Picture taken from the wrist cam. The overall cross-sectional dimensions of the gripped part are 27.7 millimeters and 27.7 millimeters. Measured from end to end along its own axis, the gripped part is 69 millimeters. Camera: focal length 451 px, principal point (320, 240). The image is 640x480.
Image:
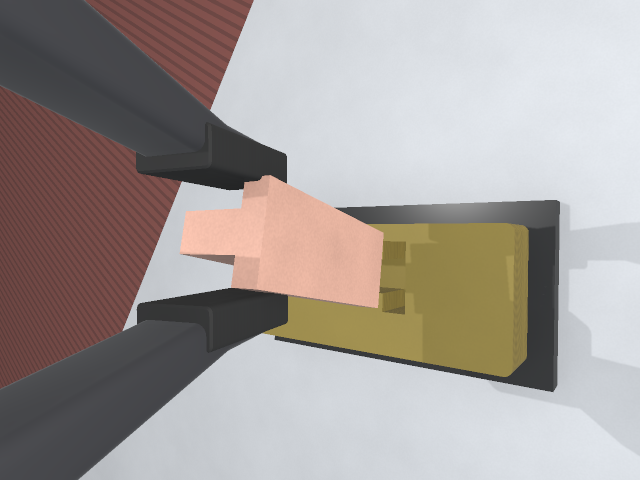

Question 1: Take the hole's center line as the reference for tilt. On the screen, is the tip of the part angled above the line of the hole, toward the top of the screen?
No

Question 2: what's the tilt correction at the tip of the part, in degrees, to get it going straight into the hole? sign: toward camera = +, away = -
+6°

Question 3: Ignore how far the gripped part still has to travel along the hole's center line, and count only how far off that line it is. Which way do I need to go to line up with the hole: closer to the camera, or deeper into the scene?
Deeper into the scene.

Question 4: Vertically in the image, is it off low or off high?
High

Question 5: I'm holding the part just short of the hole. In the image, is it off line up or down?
up
